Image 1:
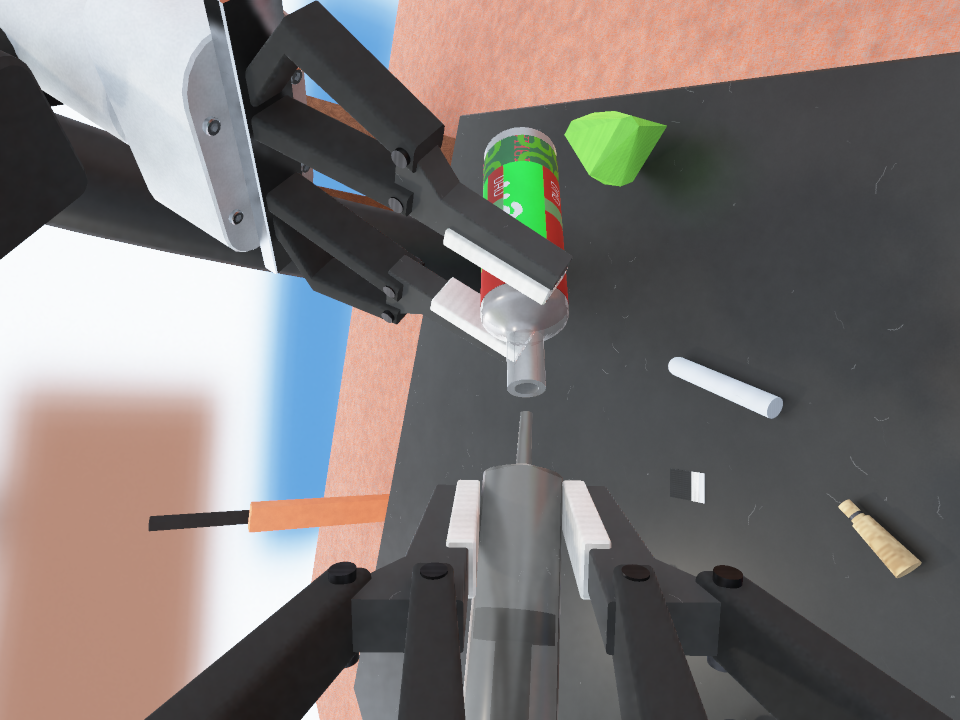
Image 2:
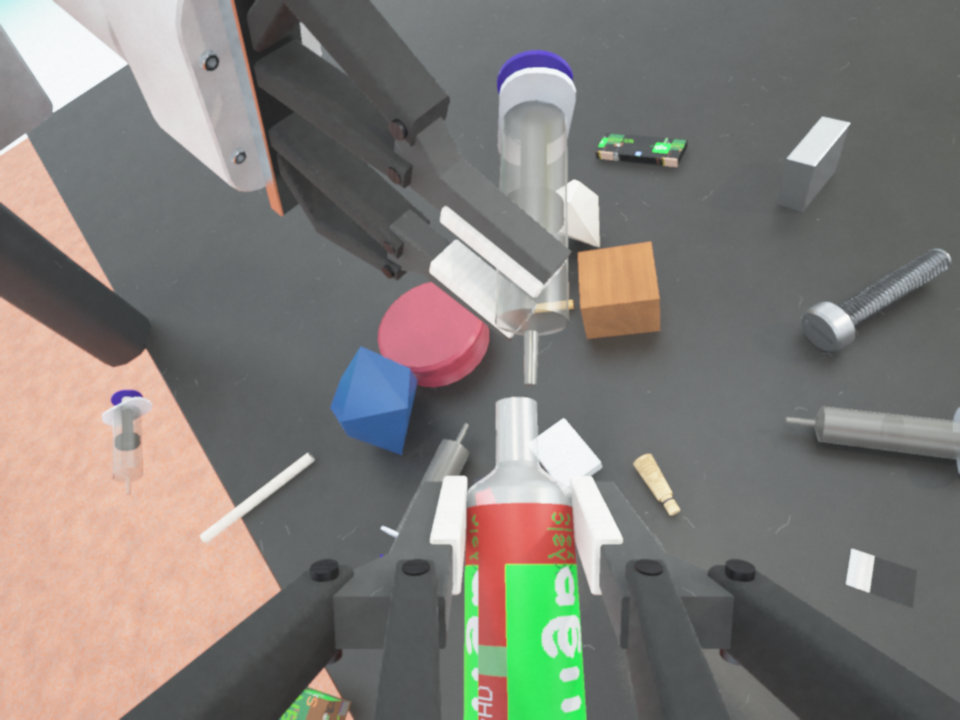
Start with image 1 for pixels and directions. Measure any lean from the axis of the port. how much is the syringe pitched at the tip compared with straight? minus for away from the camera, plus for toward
+2°
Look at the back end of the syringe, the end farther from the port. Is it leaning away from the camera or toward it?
Away
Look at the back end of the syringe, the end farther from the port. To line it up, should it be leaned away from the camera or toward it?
Toward it
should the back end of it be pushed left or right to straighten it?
right
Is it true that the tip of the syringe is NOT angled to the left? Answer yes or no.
yes
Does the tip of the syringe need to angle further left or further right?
Further left
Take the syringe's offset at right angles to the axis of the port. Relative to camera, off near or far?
Far
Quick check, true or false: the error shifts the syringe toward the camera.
False
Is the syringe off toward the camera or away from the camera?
away from the camera
